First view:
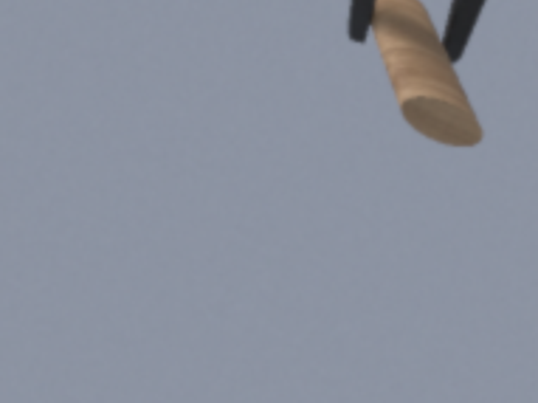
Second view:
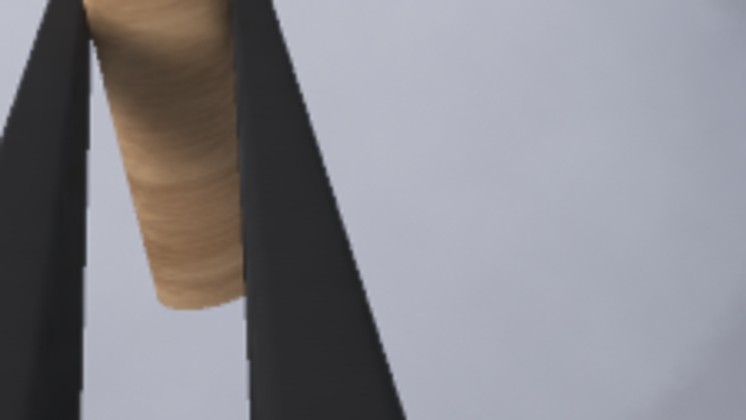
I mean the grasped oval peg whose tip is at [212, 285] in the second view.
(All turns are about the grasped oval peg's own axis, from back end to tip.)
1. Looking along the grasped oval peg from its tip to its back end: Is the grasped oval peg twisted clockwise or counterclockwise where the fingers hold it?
Clockwise
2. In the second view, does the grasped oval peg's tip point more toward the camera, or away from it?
Away
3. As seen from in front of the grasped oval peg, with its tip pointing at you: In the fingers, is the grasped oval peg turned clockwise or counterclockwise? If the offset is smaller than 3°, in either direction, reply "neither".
Clockwise
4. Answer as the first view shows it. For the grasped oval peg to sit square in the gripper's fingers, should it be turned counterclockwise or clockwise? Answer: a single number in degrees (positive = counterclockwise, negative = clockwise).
+12.3
